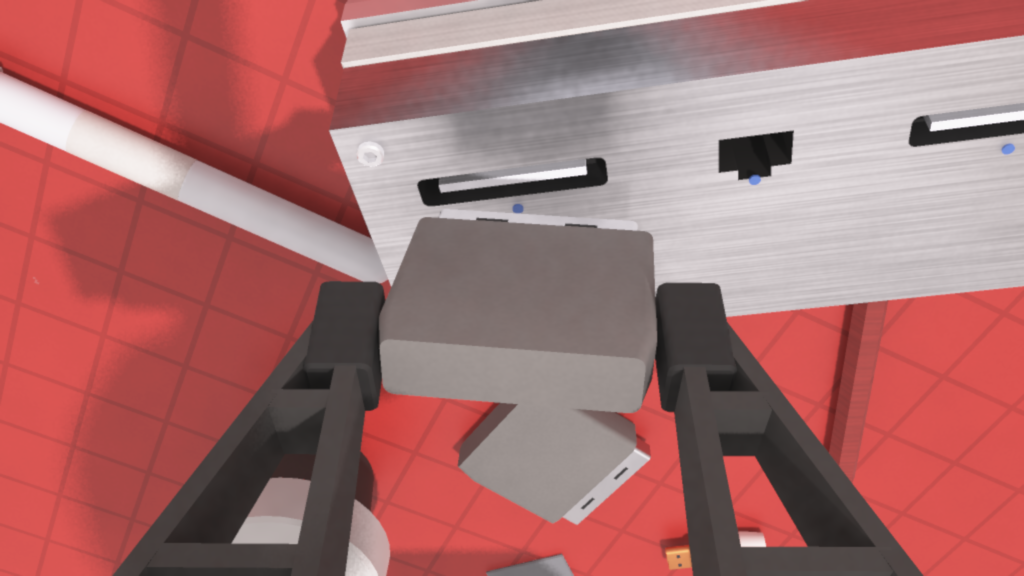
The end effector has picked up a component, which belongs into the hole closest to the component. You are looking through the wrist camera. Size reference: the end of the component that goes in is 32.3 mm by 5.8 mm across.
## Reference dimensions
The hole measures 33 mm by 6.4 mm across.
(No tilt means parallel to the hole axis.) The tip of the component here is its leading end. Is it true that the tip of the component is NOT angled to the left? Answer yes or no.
yes
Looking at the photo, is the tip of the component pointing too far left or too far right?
It's pointing too far right.
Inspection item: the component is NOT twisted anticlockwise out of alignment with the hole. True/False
True
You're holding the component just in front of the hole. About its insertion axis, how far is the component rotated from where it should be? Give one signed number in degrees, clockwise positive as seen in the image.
+10°
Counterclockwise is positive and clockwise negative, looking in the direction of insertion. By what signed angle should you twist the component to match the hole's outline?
+10°
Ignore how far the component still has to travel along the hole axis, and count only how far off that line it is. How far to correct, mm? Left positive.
4.3 mm
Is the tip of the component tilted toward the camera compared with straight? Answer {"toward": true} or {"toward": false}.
{"toward": false}
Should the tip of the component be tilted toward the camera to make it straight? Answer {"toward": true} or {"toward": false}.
{"toward": true}
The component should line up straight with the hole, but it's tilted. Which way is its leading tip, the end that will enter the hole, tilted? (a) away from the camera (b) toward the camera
a
